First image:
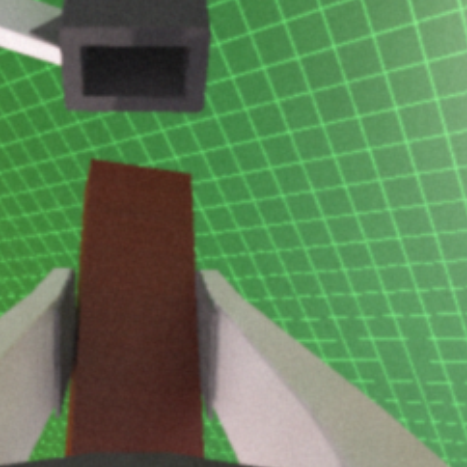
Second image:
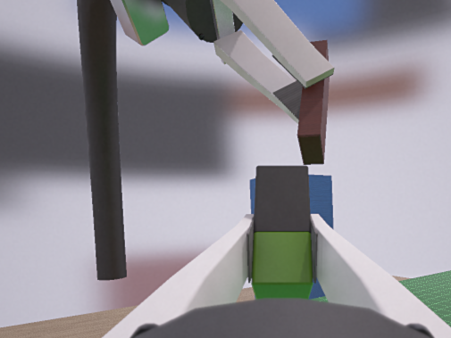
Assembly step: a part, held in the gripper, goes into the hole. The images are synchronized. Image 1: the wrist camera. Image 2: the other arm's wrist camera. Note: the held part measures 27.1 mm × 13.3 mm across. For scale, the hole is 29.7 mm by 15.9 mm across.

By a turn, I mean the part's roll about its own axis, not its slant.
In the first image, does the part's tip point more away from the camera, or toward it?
away
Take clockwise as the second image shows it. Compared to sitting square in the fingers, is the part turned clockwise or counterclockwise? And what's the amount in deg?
counterclockwise, 11.0°
